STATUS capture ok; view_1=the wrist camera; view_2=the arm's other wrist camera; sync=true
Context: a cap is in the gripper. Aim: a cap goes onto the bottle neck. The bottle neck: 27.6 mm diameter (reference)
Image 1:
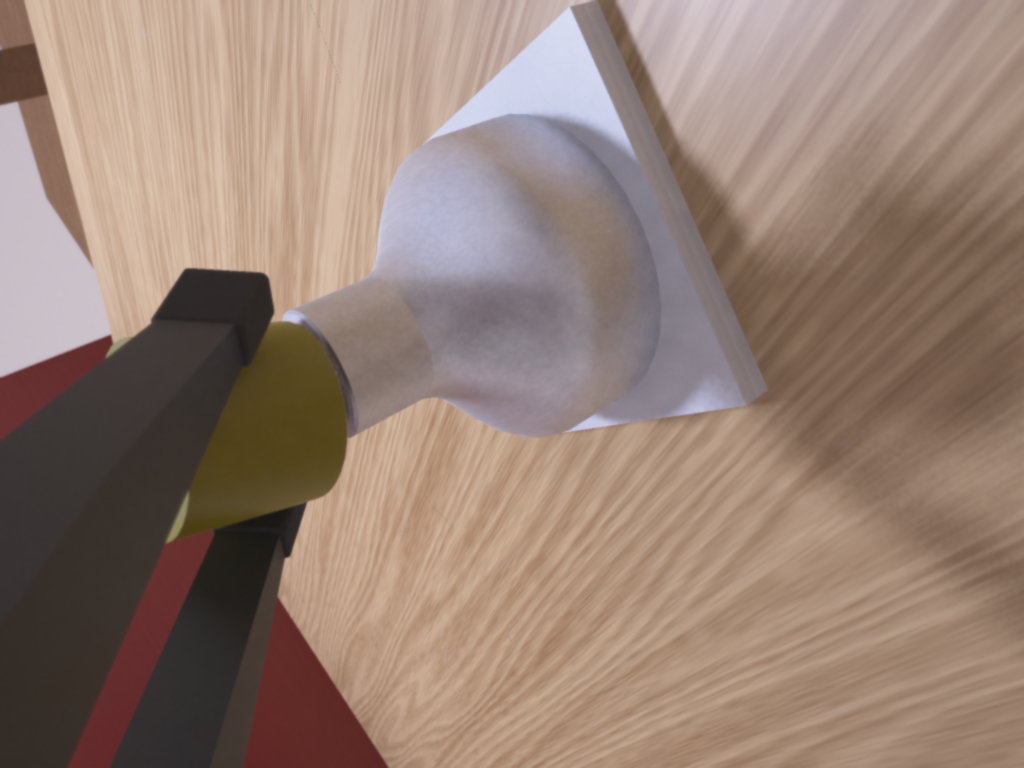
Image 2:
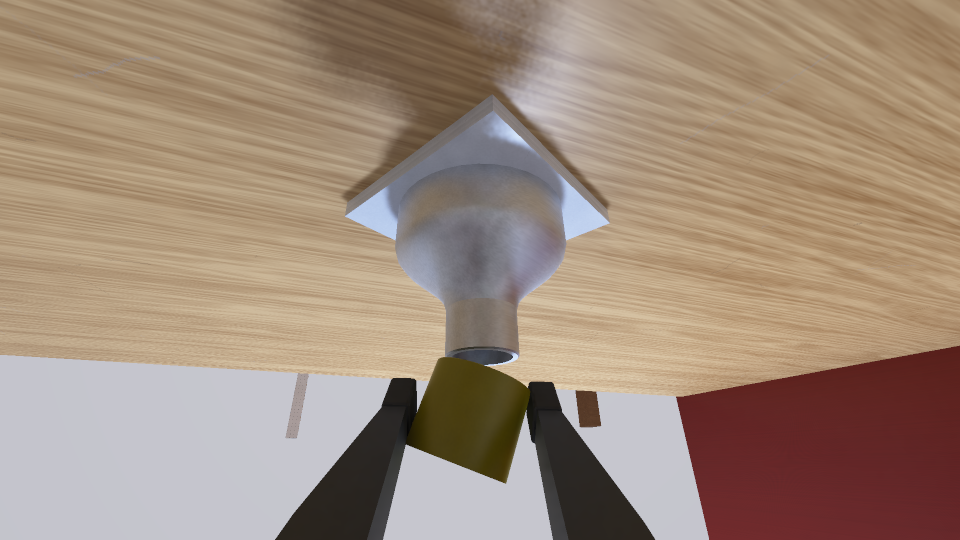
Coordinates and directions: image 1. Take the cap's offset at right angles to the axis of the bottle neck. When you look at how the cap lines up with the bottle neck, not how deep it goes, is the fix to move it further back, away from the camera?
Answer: Yes

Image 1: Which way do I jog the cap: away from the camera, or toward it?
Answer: away

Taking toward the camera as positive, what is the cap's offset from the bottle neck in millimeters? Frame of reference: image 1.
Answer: 4 mm

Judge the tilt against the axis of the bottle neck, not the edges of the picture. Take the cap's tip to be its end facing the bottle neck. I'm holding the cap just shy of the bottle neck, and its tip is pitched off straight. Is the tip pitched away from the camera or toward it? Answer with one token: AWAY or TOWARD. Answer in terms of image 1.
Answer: AWAY

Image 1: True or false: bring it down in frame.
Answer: False

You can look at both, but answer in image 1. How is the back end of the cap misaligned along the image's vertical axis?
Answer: Tilted up

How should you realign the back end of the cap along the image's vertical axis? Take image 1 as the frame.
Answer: Tilt it down
